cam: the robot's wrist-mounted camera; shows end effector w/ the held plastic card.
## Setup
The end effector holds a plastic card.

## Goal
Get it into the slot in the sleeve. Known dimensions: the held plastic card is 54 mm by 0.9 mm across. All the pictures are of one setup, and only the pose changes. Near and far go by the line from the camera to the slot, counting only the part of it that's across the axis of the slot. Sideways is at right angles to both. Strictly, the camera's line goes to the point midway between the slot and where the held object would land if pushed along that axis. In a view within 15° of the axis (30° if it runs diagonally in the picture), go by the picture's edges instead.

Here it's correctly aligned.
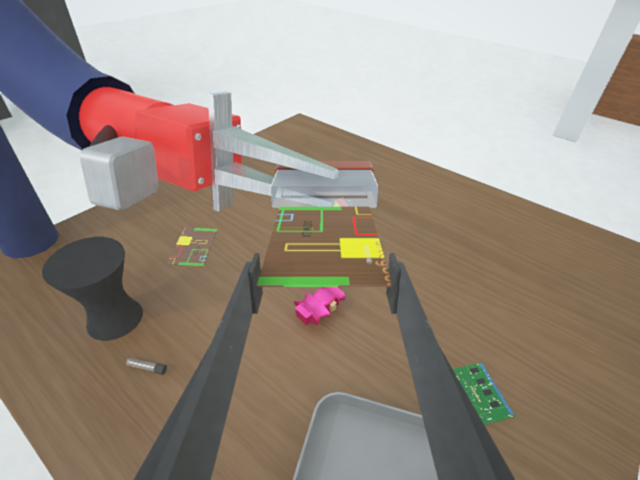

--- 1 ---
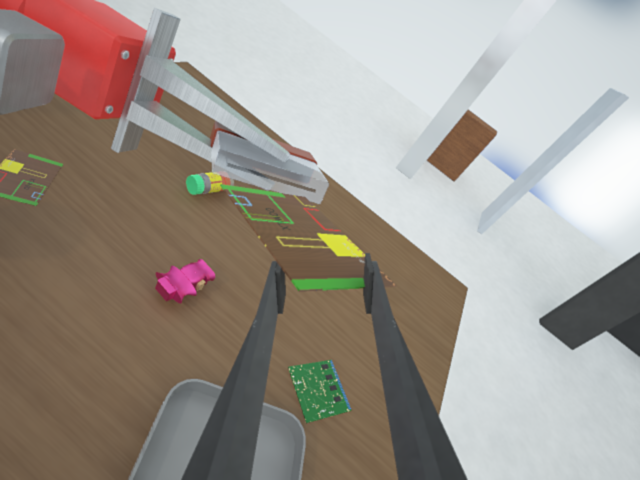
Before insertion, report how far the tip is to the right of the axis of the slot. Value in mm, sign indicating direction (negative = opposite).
-6.6

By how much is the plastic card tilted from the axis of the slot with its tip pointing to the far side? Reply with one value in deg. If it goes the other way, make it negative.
-10
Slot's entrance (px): (273, 178)

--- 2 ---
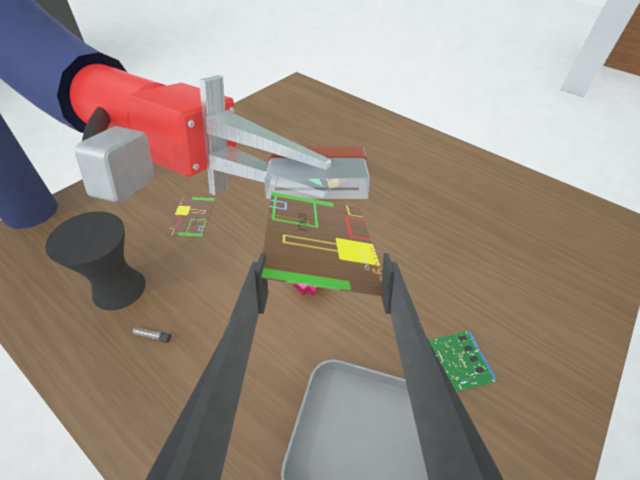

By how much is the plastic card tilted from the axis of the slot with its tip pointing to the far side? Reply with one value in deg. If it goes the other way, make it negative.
+4
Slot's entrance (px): (317, 188)

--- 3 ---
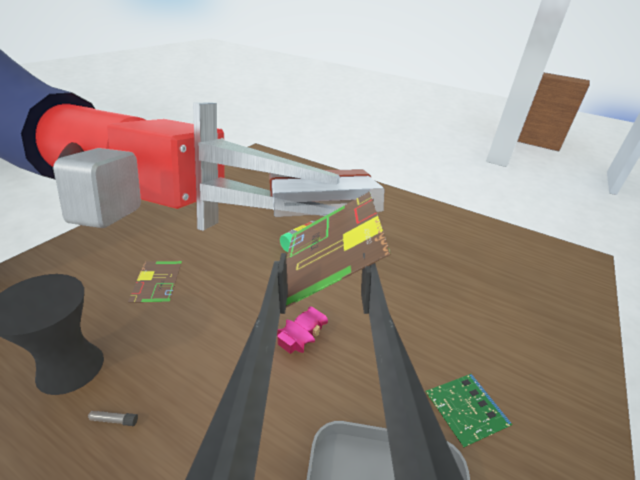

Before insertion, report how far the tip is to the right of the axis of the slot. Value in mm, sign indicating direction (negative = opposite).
-3.1
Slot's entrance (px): (329, 202)

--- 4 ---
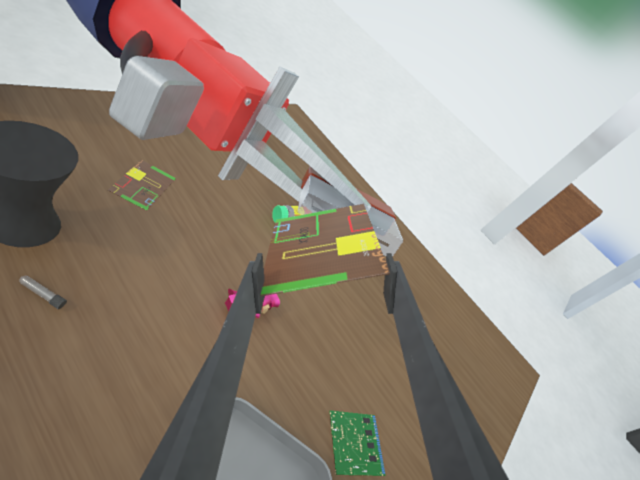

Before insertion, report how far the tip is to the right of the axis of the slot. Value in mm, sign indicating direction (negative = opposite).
-18.8

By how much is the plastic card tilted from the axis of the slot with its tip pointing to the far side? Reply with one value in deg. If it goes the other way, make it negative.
+2
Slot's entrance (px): (351, 227)

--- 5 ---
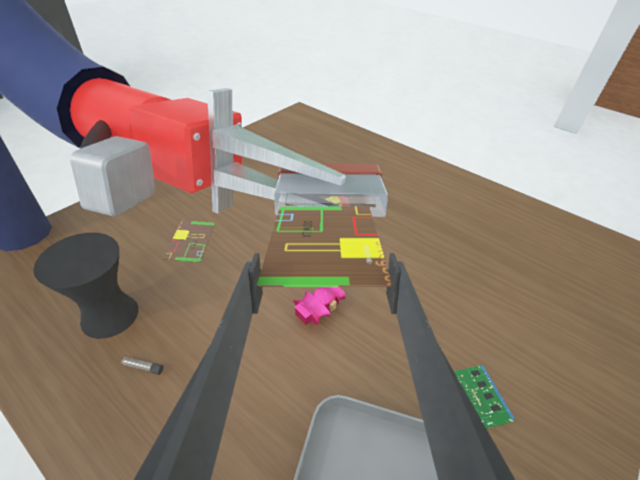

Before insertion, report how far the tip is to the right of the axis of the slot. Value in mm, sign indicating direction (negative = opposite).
-3.9

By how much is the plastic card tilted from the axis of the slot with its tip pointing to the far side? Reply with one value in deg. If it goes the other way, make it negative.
+2
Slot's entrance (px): (330, 204)

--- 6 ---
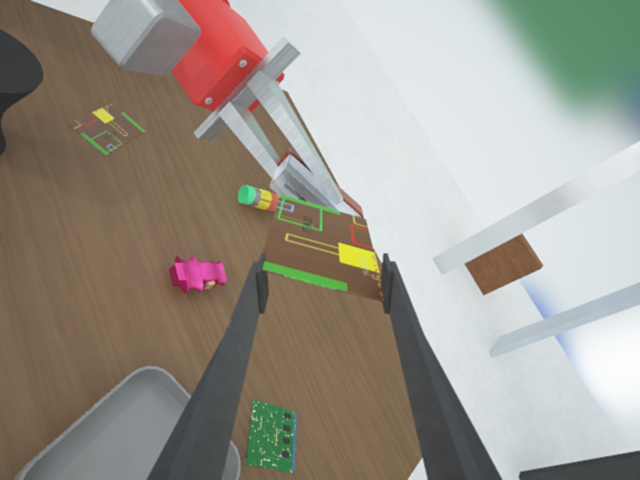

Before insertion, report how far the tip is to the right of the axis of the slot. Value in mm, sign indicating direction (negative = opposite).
+2.3

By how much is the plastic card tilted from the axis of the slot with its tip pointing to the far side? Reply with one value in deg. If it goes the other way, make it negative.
0
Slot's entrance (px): (319, 214)

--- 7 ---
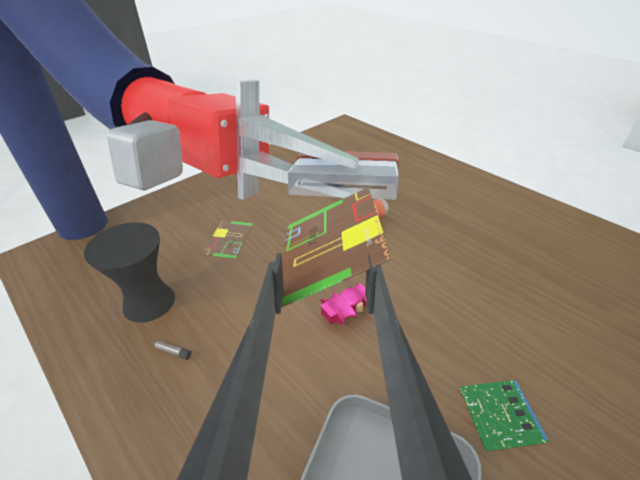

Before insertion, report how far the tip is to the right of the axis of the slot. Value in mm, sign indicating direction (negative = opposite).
-4.0
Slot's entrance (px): (341, 185)
